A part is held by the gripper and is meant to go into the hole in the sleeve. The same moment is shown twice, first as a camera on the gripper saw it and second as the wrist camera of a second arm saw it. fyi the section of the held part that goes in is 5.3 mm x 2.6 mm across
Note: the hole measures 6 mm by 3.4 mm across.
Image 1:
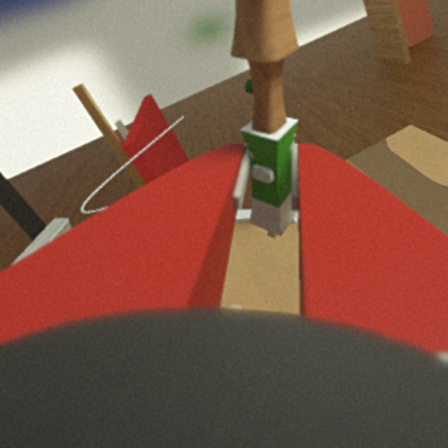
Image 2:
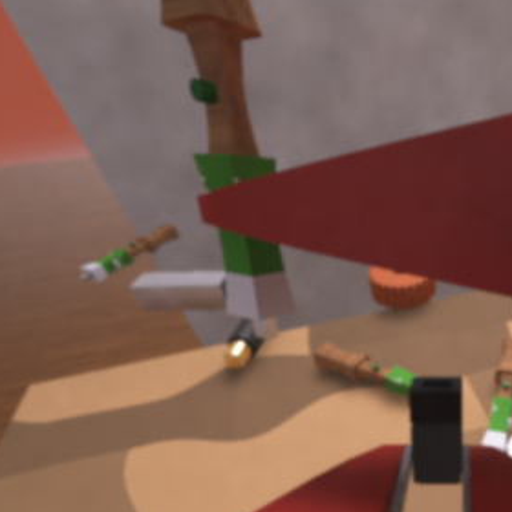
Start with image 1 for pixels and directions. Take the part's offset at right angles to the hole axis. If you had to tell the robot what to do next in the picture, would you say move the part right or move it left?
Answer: I'd say move it left.
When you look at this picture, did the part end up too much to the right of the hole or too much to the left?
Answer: right
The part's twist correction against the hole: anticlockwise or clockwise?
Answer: The twist correction is anticlockwise.
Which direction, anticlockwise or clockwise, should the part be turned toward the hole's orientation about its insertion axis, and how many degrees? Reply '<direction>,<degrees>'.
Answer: anticlockwise,27
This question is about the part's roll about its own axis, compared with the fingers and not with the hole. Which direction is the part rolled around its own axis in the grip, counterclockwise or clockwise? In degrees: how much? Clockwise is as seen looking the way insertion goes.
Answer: 27 degrees clockwise
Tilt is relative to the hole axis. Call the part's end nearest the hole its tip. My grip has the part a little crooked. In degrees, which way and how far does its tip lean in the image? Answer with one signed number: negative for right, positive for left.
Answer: -2°
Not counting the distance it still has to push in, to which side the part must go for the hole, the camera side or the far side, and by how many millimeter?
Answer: To the camera side, 37.3 mm.
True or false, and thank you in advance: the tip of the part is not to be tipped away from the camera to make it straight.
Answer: True
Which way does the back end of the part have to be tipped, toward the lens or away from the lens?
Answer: Away from the lens
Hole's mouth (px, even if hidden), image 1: (168,411)
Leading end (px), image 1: (275,231)
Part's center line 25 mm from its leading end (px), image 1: (271,167)
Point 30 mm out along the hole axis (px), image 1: (142,313)
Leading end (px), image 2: (267,336)
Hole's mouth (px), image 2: (436,383)
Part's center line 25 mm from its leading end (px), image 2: (248,228)
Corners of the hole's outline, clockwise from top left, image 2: (423,380), (451,380), (450,386), (421,386)
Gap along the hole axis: 4.2 mm
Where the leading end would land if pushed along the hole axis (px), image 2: (270,353)
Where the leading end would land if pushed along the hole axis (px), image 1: (275,241)
